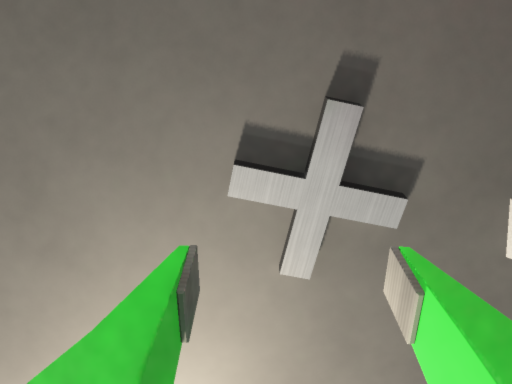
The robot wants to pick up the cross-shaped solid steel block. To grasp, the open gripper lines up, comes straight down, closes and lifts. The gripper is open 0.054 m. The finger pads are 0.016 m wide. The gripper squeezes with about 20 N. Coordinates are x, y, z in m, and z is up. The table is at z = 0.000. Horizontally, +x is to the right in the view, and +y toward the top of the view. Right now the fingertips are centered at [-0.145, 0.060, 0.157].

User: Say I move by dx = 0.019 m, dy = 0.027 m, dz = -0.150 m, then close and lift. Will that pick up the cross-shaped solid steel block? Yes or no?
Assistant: No

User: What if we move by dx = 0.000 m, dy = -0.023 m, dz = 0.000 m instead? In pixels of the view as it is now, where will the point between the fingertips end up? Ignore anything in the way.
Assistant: [289, 329]

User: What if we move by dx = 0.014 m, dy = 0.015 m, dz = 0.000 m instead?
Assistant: [346, 221]

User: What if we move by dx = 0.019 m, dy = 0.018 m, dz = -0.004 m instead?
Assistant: [359, 206]

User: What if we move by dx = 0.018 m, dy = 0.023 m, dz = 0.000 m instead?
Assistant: [362, 194]

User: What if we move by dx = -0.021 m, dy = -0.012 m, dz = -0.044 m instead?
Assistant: [229, 230]

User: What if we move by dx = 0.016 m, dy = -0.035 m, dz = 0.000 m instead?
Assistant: [338, 361]

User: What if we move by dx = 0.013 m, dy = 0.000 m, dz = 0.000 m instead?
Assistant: [337, 268]

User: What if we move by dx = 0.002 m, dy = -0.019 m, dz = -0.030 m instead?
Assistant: [290, 265]
